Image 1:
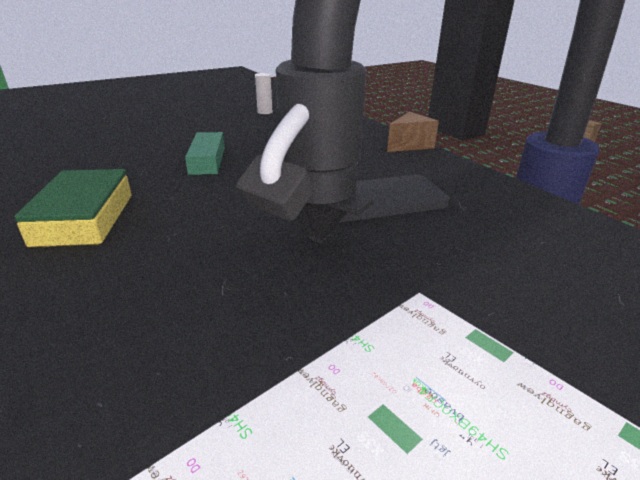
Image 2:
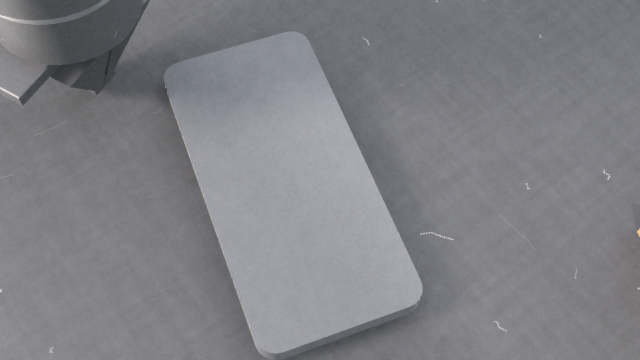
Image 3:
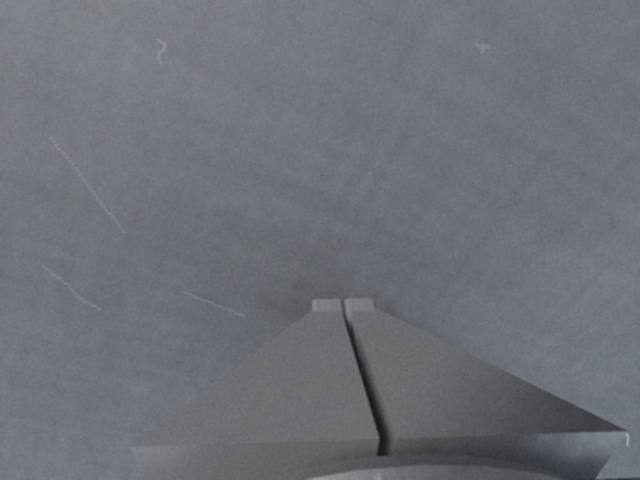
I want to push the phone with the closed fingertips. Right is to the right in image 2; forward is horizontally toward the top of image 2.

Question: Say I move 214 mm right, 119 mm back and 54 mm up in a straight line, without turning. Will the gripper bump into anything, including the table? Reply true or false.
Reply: false
